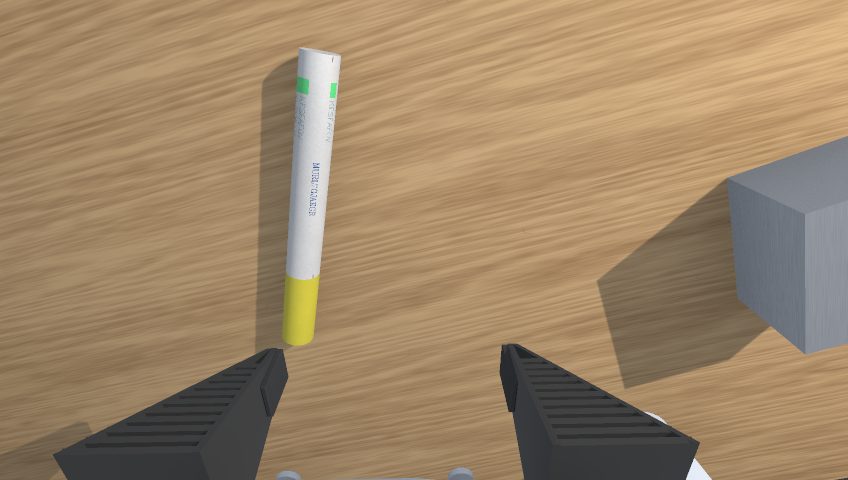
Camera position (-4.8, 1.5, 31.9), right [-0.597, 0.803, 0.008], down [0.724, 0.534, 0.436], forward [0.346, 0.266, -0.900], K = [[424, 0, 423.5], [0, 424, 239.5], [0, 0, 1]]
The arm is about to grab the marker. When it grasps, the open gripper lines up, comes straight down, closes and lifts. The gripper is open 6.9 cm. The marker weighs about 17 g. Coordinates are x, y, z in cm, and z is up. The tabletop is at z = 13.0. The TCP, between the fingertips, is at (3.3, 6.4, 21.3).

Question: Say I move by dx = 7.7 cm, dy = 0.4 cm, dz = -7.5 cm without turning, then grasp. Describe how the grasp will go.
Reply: The fingers miss it, and close on air.

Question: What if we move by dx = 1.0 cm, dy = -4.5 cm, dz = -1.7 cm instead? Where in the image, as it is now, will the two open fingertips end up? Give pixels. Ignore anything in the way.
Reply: (166, 284) and (371, 280)

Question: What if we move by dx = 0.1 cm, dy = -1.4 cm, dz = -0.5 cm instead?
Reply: (251, 332) and (463, 328)

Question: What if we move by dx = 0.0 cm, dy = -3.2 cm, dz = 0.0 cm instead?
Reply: (191, 313) and (419, 309)

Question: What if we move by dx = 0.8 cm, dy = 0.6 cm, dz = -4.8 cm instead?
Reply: (319, 303) and (478, 300)
